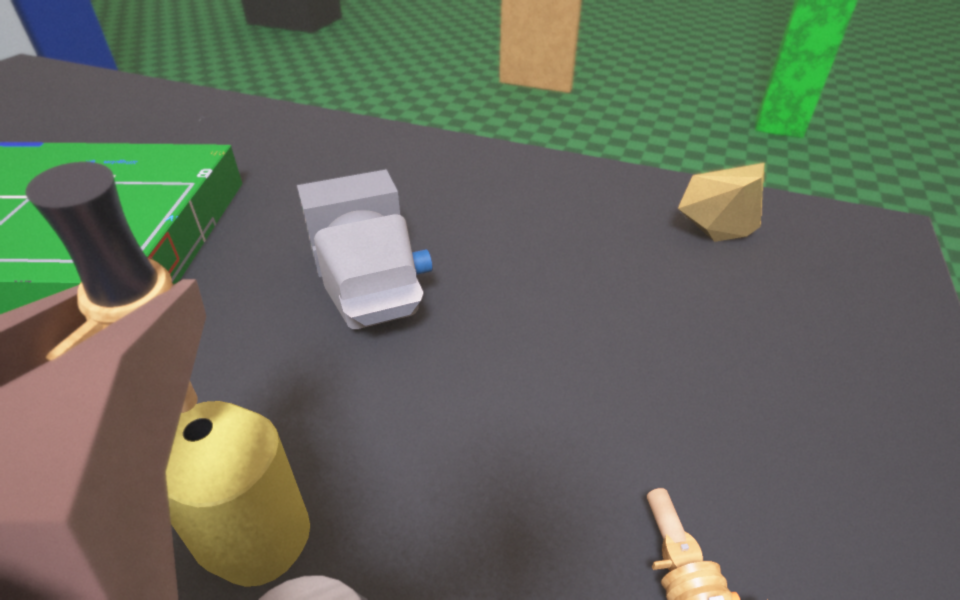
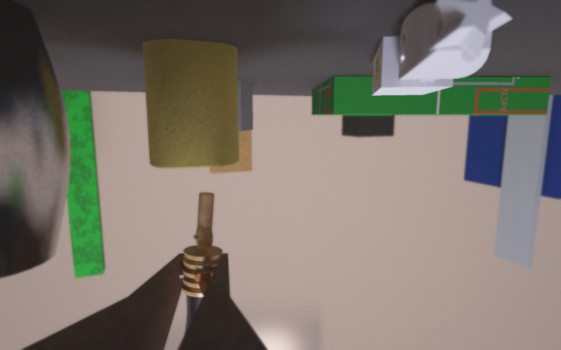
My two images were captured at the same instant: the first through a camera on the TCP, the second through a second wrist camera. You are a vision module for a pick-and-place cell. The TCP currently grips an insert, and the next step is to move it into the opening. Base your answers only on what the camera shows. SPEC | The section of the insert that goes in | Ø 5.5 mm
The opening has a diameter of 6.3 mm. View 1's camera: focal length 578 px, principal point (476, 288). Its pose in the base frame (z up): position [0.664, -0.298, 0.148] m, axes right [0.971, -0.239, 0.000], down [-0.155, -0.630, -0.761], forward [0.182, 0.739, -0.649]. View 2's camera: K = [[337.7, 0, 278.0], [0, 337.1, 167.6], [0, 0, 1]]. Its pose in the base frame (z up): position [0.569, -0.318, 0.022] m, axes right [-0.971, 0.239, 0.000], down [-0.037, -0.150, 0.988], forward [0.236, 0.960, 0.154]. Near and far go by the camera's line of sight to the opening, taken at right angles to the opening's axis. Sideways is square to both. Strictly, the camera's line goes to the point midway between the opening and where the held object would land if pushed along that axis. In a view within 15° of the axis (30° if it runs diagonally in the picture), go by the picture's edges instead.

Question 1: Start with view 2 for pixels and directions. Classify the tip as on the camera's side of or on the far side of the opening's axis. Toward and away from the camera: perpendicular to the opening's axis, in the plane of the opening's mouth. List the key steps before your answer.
View 2: tip at (206, 193), opening at (210, 161)
View 1: tip at (183, 402), opening at (197, 429)
Let g be the gap along the axis, d the offset away from view 2's camera, and s the offset to the right in view 2
s ≈ -1.5 mm
In view 2 it looks 11.7 mm out along the axis: 0.99 g - 0.13 d = 11.7
In view 1 it looks 0.0 mm across the axis (right is positive): 0.77 d - 0.63 s = 0.0
Solving: g = 11.7 mm, d = -1.2 mm
=> camera's side
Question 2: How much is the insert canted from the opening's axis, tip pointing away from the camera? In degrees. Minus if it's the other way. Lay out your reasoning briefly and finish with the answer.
Tip at (206, 193)
30 mm back along its center line: (201, 273)
If it were straight, that would be at (209, 270)
The difference has a component of 2.7 px towards the camera
At about 1.2 px/mm, that's 2.7 / 1.2 = 2.3 mm
Its tail end leans asin(2.3 / 30) = 4° that way, so its tip points away from the camera
=> 4
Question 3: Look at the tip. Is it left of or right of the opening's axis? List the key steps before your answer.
Tip at (206, 193), opening at (210, 161)
Gap along the axis ≈ 11.7 mm
Pushed straight in, it lands at (205, 161)
Its miss has a component of 4.3 px left
Scale that way ≈ 2.83 px/mm
Offset = 4.3 / 2.83 = 1.5 mm
=> left
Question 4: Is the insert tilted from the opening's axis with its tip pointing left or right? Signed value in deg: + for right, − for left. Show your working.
Tip at (206, 193)
30 mm back along its center line: (201, 273)
If it were straight, that would be at (209, 270)
The difference has a component of 7.7 px left
At about 2.74 px/mm, that's 7.7 / 2.74 = 2.8 mm
Its tail end leans asin(2.8 / 30) = 5° that way, so its tip points right
=> 5
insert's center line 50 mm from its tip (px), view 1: (88, 218)
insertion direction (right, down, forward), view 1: [0.00, 0.76, 0.65]
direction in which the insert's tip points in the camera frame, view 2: [0.08, -1.00, -0.06]
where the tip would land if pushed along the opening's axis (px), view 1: (201, 435)
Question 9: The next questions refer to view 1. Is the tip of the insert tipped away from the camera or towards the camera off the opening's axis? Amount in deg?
away, 7°
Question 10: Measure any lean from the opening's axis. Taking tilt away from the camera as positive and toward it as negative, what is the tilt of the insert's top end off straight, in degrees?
-7°
